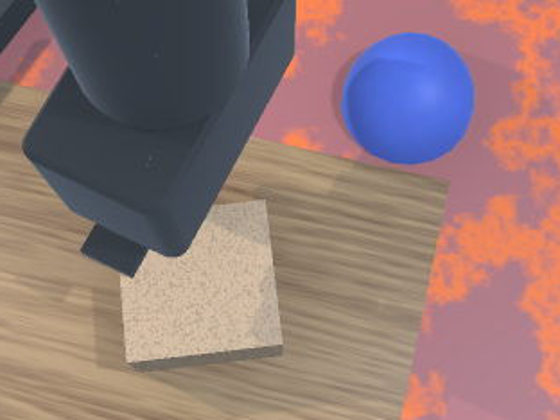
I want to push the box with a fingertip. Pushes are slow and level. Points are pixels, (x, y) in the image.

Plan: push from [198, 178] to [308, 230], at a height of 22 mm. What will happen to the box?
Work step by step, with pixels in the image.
In the image, it goes mostly right.
The center of mass is at [201, 288]. Projected to the push's height, it's at [199, 284].
The push's line passes above the center of mass.
Pushing right, above the center of mass, turns it clockwise.
Answer: It slides, and turns clockwise by about 25° (seen from above).
